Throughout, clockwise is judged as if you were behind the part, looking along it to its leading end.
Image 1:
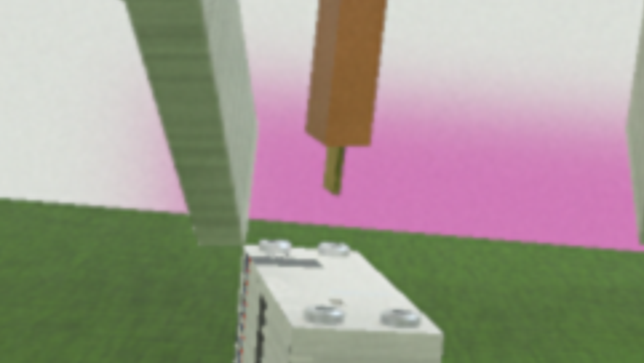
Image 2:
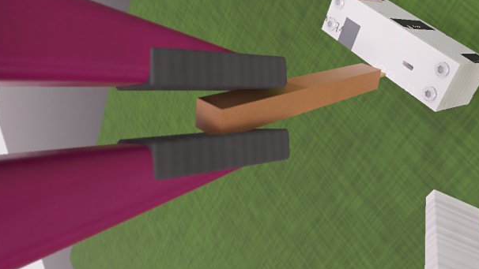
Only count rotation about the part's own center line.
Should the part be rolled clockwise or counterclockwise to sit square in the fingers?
Counterclockwise
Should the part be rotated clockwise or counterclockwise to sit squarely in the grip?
Counterclockwise
